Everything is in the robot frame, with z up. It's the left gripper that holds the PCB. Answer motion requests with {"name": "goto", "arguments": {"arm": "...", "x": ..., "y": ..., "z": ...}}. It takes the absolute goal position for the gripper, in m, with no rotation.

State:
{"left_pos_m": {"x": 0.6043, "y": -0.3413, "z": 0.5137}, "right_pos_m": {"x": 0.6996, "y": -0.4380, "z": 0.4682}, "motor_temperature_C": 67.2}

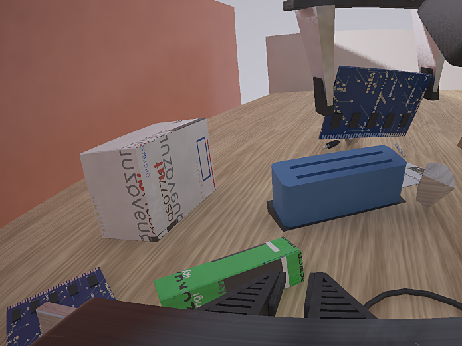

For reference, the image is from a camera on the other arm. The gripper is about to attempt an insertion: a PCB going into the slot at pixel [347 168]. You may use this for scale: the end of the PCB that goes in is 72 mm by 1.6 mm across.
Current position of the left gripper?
{"x": 0.6043, "y": -0.3413, "z": 0.5137}

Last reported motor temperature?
67.2 C
